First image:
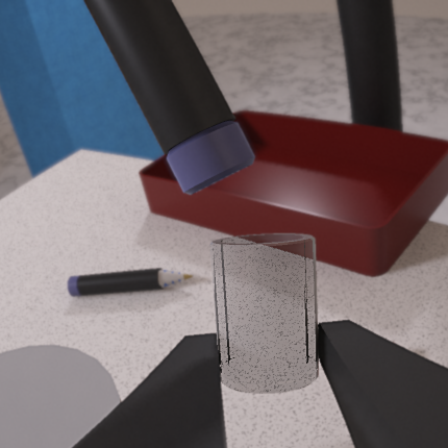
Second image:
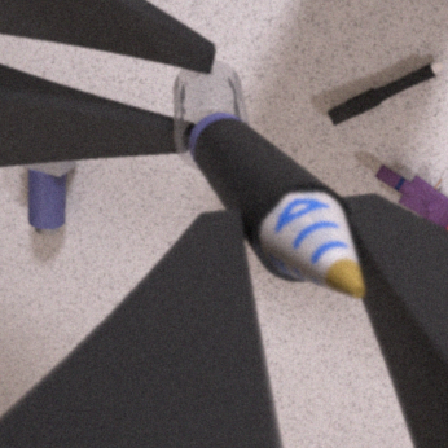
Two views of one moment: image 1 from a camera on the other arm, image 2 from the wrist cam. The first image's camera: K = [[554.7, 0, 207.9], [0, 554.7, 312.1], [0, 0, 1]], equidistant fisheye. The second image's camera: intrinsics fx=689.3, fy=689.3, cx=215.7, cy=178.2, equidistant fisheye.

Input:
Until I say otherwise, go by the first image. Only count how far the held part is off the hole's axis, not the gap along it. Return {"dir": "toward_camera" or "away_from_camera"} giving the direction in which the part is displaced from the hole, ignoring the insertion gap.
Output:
{"dir": "toward_camera"}

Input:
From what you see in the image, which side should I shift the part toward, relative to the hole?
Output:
The right

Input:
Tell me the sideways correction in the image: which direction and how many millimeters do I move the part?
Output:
Right, 7 mm

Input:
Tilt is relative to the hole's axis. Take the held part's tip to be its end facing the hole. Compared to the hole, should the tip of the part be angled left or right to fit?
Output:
Left.
